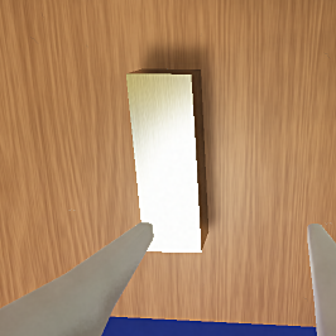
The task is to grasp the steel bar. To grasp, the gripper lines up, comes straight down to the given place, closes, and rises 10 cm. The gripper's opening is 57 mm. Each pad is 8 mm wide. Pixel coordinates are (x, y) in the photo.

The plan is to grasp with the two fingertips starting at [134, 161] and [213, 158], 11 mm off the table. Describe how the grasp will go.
It's held firmly, and lifts cleanly.
